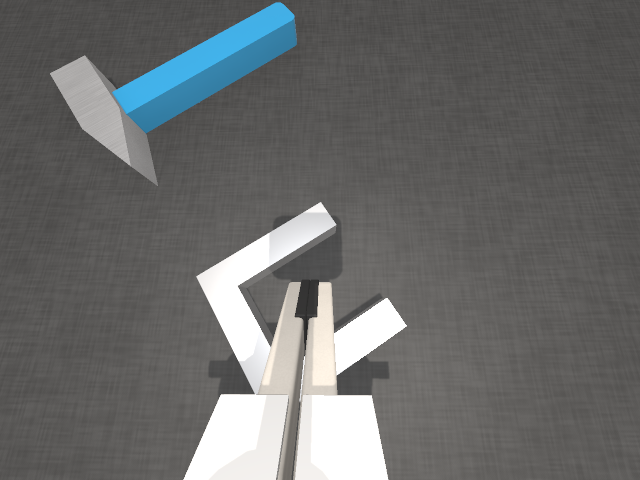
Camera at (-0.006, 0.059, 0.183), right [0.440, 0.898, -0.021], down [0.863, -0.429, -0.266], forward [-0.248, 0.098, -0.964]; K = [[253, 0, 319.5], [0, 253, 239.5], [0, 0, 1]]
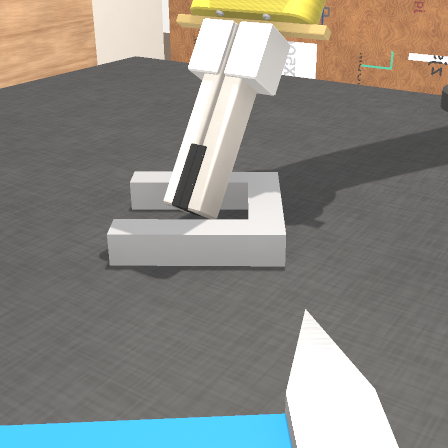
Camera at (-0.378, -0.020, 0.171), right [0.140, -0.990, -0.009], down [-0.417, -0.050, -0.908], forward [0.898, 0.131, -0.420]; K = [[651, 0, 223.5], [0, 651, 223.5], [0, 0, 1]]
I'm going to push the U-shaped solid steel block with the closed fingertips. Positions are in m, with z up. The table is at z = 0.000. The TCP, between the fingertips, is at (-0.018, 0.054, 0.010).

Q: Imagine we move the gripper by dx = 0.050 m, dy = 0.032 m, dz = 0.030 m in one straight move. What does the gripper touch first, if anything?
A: The U-shaped solid steel block

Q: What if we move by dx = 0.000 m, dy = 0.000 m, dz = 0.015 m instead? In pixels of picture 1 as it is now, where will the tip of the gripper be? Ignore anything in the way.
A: (309, 295)

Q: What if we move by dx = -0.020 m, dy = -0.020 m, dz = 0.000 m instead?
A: (271, 283)

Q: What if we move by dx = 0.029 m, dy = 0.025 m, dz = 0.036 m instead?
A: (374, 323)
